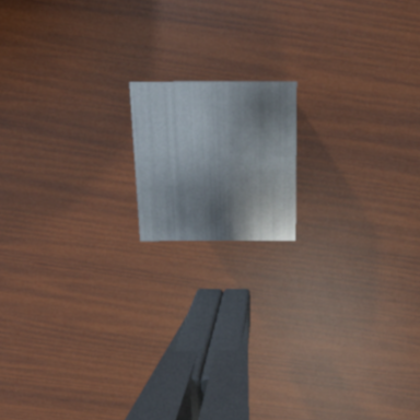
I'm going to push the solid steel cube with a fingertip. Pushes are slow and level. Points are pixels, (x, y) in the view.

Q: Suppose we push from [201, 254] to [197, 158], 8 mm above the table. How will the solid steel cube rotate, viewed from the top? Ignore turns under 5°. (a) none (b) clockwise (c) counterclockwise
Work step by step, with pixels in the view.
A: In the view, it goes mostly up.
The center of mass is at [225, 153]. Projected to the push's height, it's at [230, 148].
The push's line passes left of the center of mass.
Pushing up, left of the center of mass, turns it clockwise.
Answer: b
